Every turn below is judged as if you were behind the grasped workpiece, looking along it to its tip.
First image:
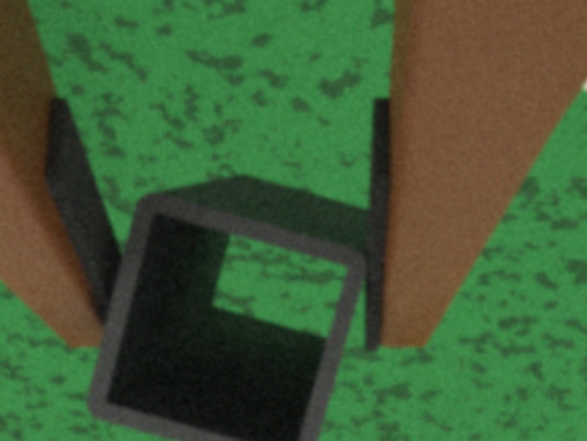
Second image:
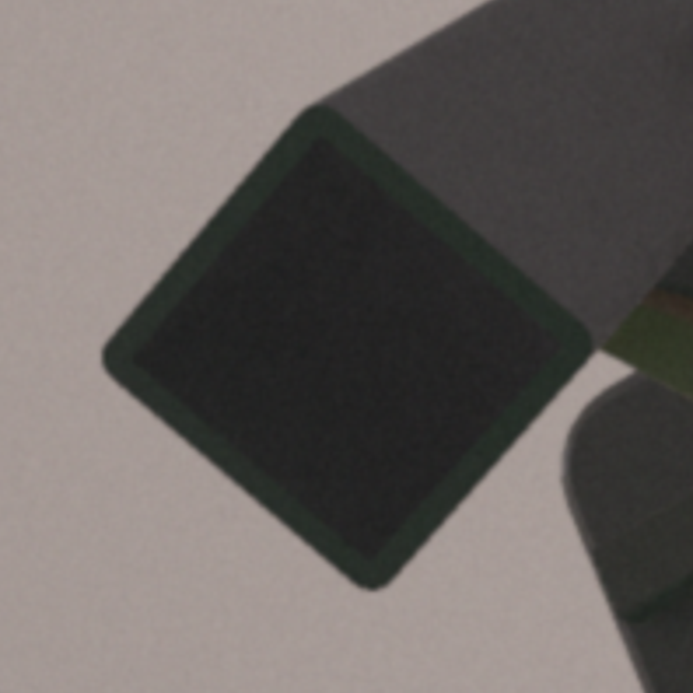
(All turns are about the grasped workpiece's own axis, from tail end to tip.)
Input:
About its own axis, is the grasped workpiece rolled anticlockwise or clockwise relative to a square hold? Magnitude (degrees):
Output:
Clockwise, 15.7°
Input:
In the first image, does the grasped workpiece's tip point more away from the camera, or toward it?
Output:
Away
